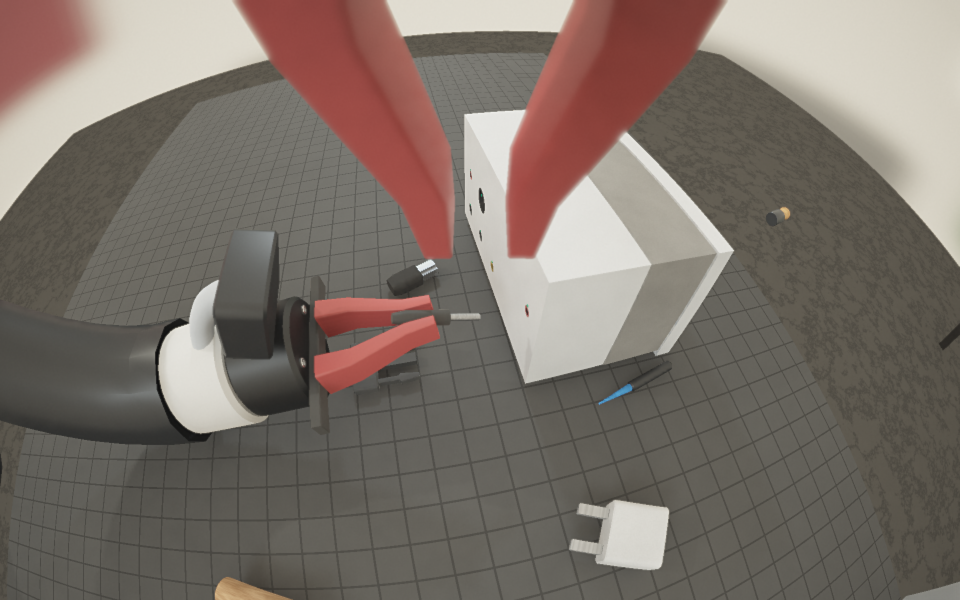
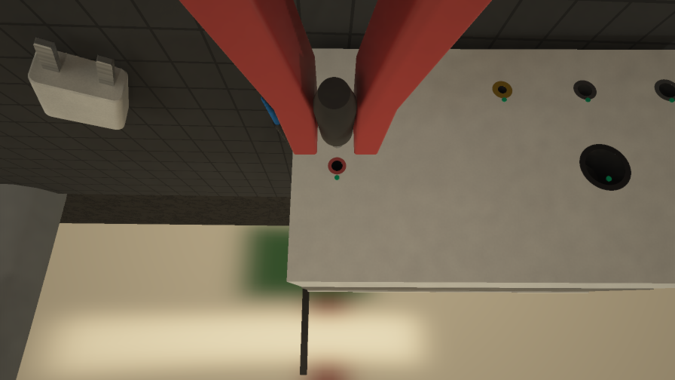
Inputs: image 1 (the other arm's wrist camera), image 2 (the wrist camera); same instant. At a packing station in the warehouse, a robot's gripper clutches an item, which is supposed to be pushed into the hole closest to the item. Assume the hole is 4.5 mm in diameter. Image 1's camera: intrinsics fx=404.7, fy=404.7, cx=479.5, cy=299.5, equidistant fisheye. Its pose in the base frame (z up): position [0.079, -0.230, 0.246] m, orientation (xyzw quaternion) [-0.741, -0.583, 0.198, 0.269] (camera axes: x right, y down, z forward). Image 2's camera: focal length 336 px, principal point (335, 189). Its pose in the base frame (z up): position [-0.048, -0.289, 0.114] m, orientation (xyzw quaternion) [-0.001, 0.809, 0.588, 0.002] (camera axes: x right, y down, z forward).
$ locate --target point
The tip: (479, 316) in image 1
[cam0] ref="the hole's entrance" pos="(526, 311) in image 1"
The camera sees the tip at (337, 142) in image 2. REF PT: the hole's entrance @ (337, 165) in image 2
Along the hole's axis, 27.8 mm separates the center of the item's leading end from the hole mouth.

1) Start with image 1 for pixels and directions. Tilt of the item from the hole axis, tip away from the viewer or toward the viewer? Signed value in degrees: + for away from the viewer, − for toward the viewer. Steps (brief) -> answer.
If it were straight, the item would be seen about 81° from end-on
It's seen about 67° from end-on
Its rear end leans 81 - 67 = 14° toward the viewer, so its tip points away from the viewer
Answer: +14
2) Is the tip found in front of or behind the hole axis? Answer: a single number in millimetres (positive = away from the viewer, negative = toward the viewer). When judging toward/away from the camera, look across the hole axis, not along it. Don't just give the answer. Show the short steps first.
Image 1: tip at (479, 316), hole at (526, 311)
Image 2: tip at (337, 142), hole at (337, 165)
Let g be the gap along the axis, d the offset away from image 1's camera, and s the offset downward in image 1
s ≈ -1.9 mm
In image 1 it looks 26.0 mm out along the axis: 0.96 g + 0.27 d = 26.0
In image 2 it looks 7.4 mm out along the axis: 0.37 g + 0.76 d + 0.53 s = 7.4
Solving: g = 27.8 mm, d = -2.5 mm
Answer: -2.5
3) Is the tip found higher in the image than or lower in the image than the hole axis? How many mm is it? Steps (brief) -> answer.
Tip at (479, 316), hole at (526, 311)
Gap along the axis ≈ 27.8 mm
Pushed straight in, it lands at (527, 307)
Its miss has a component of 3.3 px toward the top of the picture
Scale that way ≈ 1.76 px/mm
Offset = 3.3 / 1.76 = 1.9 mm
Answer: 1.9 mm higher
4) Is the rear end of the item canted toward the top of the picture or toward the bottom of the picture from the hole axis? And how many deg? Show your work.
Tip at (479, 316)
30 mm back along its center line: (426, 317)
If it were straight, that would be at (425, 326)
The difference has a component of 8.5 px toward the top of the picture
At about 1.88 px/mm, that's 8.5 / 1.88 = 4.5 mm
Its rear end leans asin(4.5 / 30) = 9° that way, so its tip points toward the bottom of the picture
Answer: 9° up
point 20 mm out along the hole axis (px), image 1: (493, 317)
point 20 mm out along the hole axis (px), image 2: (337, 143)
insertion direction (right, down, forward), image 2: [0.00, 0.31, 0.95]
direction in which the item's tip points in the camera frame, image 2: [0.02, 0.03, 1.00]
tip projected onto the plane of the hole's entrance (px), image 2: (337, 173)
